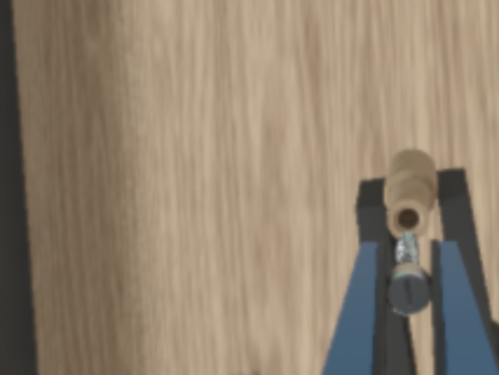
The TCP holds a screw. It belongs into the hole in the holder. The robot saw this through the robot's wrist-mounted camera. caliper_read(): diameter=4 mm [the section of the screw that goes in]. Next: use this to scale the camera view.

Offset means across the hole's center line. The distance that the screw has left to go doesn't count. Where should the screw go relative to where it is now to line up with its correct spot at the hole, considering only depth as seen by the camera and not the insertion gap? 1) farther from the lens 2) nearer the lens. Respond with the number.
1
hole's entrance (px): (408, 220)
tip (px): (408, 241)
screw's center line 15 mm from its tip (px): (408, 274)
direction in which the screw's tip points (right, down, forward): [-0.03, -0.15, 0.99]
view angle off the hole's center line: 20.6°
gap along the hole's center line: 17.6 mm
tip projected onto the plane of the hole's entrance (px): (410, 208)
